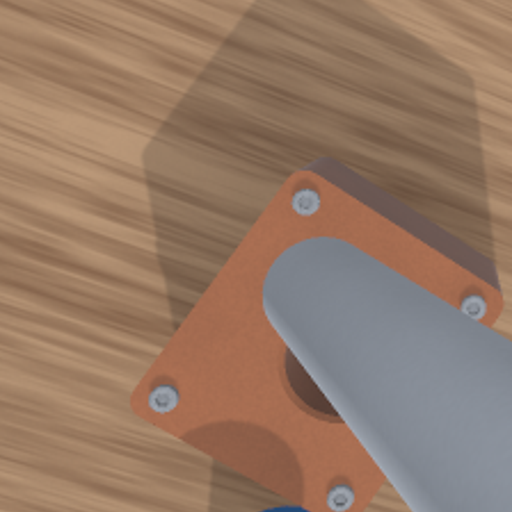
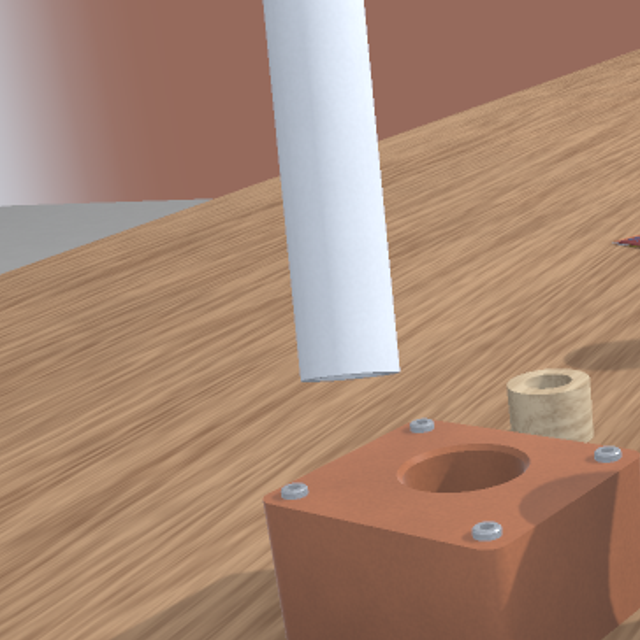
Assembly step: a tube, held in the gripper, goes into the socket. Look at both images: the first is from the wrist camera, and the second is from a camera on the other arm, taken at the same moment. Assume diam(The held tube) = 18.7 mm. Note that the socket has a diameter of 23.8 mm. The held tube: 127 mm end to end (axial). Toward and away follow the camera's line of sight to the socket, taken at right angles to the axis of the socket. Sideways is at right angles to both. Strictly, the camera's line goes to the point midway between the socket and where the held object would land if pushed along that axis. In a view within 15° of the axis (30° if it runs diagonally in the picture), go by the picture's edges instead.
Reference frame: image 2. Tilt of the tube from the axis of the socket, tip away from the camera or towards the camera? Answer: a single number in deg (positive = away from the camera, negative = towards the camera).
-20
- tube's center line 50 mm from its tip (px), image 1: [405, 366]
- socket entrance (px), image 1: [347, 359]
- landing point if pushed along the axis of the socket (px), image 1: [335, 265]
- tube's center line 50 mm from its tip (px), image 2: [324, 110]
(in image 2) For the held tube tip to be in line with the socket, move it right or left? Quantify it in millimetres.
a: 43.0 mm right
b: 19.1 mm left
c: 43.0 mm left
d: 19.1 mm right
d
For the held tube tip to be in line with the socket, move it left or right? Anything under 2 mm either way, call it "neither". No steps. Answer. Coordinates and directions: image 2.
right
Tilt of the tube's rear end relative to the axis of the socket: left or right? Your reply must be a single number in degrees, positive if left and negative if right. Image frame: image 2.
-2
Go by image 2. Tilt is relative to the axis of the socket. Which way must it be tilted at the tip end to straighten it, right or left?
right
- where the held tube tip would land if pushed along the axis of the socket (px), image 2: [364, 479]
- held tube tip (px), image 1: [319, 290]
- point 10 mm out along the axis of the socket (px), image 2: [457, 418]
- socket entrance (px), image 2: [463, 467]
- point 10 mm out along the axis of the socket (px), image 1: [340, 376]
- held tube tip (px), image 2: [350, 376]
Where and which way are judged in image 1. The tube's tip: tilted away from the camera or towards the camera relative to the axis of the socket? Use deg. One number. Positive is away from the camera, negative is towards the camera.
9
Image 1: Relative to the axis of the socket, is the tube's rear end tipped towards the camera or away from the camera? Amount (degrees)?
towards, 9 degrees
